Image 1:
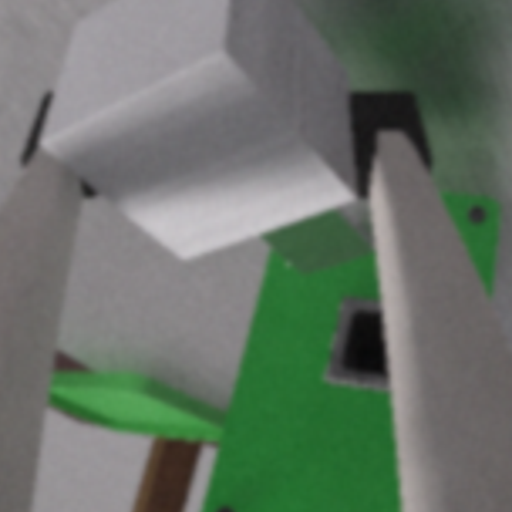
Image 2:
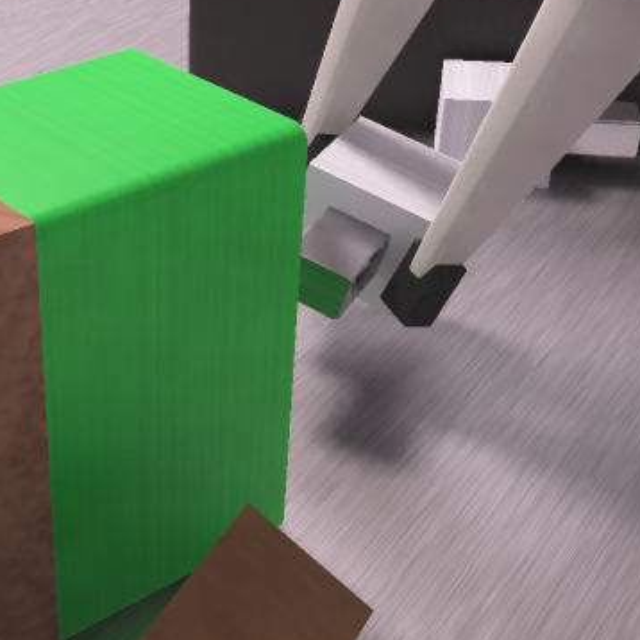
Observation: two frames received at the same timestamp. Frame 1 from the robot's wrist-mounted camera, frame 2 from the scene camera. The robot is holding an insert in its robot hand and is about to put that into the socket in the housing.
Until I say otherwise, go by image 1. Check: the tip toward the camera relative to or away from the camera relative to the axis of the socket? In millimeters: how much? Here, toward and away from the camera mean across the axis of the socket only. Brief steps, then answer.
Image 1: tip at [339, 238], socket at [390, 344]
Image 2: tip at [311, 285], socket at [229, 320]
Let g be the gap along the axis, d the offset away from image 1's camera, and s the offset to the right in image 1
s ≈ -6.7 mm
In image 1 it looks 19.8 mm out along the axis: 0.33 g + 0.94 d + 0.06 s = 19.8
In image 2 it looks 19.0 mm out along the axis: 0.82 g - 0.47 d + 0.31 s = 19.0
Solving: g = 31.7 mm, d = 10.4 mm
Answer: away, 10.4 mm
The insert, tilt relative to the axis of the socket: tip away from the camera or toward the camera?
toward
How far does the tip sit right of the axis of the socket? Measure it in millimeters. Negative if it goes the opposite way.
-6.7
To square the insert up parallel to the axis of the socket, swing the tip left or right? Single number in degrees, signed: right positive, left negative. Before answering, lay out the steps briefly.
Tip at [339, 238]
50 mm back along its center line: [165, 61]
If it were straight, that would be at [301, 57]
The difference has a component of 142.2 px left
At about 7.43 px/mm, that's 142.2 / 7.43 = 19.1 mm
Its rear end leans asin(19.1 / 50) = 22° that way, so its tip points right
Answer: -22
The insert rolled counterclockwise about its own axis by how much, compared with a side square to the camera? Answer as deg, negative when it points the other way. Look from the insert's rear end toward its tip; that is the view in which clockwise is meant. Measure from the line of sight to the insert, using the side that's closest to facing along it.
-34
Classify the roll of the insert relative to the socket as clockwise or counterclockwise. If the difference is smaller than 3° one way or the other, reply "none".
counterclockwise
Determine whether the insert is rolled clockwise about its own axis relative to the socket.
no
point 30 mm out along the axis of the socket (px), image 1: [385, 287]
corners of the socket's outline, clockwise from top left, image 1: [353, 309], [437, 320], [428, 380], [341, 368]
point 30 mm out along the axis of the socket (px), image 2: [340, 272]
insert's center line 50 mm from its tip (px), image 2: [391, 197]
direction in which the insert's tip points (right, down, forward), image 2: [-0.51, 0.47, -0.72]
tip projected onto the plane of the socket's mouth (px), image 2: [198, 333]
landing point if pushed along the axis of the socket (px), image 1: [352, 305]
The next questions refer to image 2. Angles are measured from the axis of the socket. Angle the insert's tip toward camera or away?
away
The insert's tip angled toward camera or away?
toward
